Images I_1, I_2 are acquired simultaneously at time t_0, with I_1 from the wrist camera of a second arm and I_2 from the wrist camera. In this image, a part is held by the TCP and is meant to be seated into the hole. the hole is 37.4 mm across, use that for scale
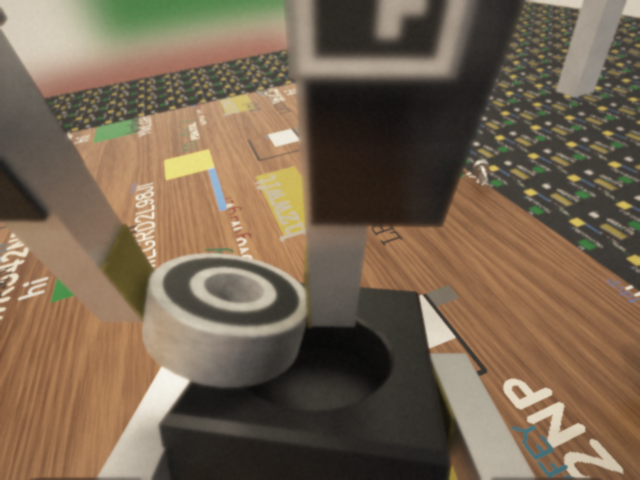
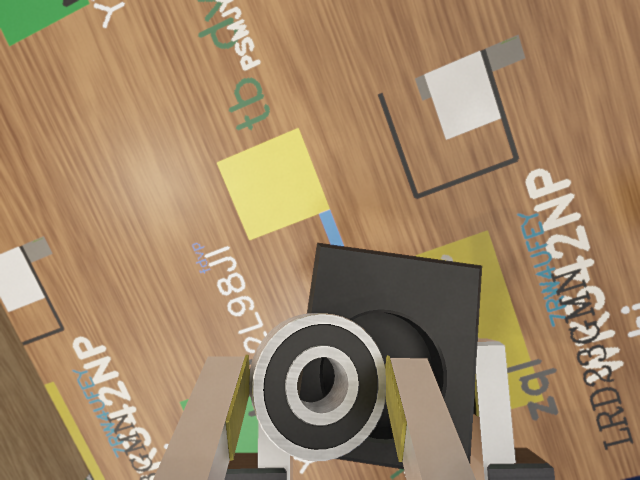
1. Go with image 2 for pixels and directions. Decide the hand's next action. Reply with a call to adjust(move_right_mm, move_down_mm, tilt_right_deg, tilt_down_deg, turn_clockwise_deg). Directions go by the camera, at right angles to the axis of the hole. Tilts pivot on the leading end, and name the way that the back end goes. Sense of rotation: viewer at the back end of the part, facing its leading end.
adjust(21.7, 0.0, -15, 0, 0)
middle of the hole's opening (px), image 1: (314, 350)
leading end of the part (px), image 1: (225, 332)
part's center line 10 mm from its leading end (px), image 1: (232, 296)
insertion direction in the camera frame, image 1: [0.00, 0.94, 0.33]
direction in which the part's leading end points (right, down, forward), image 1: [-0.26, 0.91, 0.32]
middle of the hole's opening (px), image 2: (383, 374)
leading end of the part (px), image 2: (312, 377)
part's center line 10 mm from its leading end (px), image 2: (320, 383)
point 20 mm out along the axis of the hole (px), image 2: (396, 387)
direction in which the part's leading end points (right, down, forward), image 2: [-0.25, 0.19, 0.95]
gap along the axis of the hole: 4.8 mm
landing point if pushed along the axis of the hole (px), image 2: (312, 374)
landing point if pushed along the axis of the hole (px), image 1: (226, 348)
